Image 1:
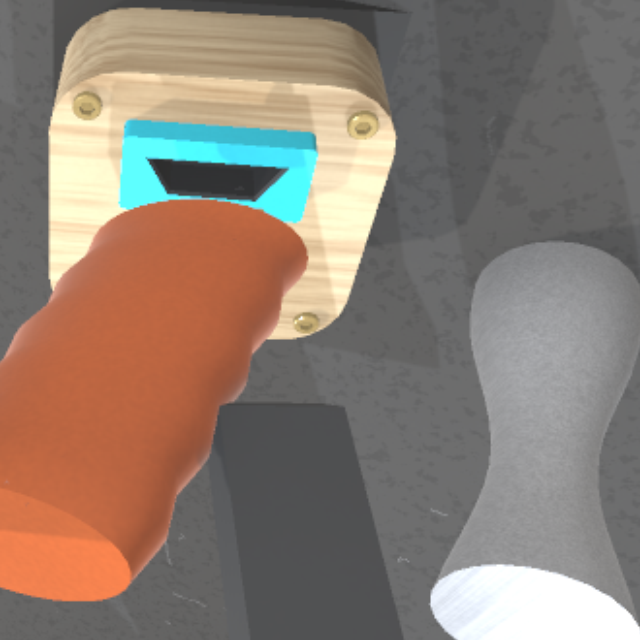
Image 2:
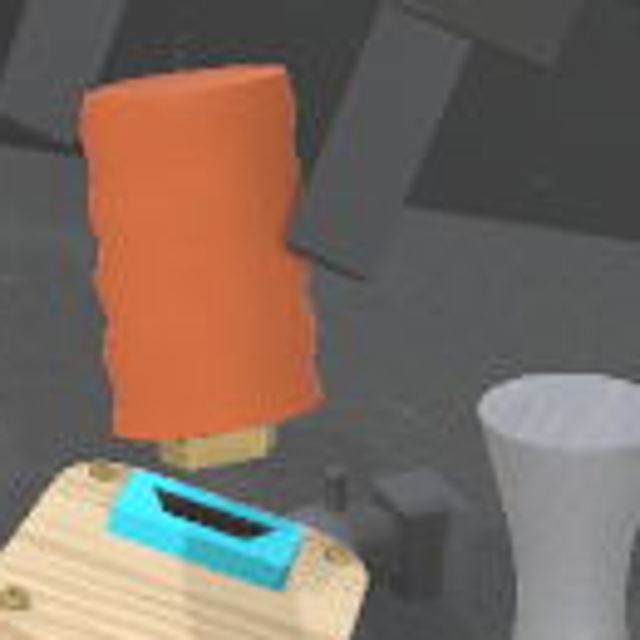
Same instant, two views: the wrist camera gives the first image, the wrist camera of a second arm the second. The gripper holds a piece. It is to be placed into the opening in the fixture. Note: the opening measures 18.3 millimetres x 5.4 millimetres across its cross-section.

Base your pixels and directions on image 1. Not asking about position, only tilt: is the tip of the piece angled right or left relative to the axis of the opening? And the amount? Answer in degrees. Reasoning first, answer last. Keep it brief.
Tip at x=210, y=228
50 mm back along its center line: x=29, y=500
If it were straight, that would be at x=206, y=564
The difference has a component of 177.6 px left
At about 10.13 px/mm, that's 177.6 / 10.13 = 17.5 mm
Its back end leans asin(17.5 / 50) = 20° that way, so its tip points right
Answer: 20° right
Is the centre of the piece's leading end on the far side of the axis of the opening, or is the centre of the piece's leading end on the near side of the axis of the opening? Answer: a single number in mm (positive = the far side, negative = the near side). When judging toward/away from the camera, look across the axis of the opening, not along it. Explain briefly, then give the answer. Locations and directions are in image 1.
Image 1: tip at x=210, y=228, opening at x=214, y=180
Image 2: tip at x=223, y=457, opening at x=210, y=516
Let g be the gap along the axis, d the offset away from image 1's camera, and s the offset to the right in image 1
s ≈ -0.5 mm
In image 1 it looks 6.4 mm out along the axis: 0.61 g + 0.79 d = 6.4
In image 2 it looks 8.5 mm out along the axis: 0.87 g - 0.49 d = 8.5
Solving: g = 10.0 mm, d = 0.4 mm
Answer: 0.4
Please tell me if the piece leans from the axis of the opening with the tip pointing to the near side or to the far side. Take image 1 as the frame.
Far side
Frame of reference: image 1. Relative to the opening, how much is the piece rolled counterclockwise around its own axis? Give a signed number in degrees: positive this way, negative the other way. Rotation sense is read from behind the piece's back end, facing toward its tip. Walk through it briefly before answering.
Across its tip, its midline runs from x=205, y=213 to x=215, y=242
Matched to the opening, that would run from x=212, y=214 to x=208, y=241
So it's rolled about 27° counterclockwise
Answer: 27
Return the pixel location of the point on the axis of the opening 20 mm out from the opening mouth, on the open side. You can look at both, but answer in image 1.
x=213, y=278
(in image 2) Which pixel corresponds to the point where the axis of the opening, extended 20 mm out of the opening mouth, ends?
x=244, y=396
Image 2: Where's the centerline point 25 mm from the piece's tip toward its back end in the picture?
x=206, y=290
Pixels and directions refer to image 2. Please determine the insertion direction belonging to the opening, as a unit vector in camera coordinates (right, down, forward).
[-0.25, 0.93, 0.26]
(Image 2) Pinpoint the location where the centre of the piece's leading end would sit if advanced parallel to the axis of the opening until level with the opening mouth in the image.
x=206, y=517
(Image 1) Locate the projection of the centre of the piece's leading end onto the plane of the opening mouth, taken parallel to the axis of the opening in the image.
x=210, y=182
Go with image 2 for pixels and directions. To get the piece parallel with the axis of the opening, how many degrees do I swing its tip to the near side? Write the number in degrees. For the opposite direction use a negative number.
-5
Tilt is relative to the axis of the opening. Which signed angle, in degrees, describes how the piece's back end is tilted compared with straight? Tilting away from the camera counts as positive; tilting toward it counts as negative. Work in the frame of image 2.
+5°
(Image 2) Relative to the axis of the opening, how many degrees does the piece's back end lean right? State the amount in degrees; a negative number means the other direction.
-21
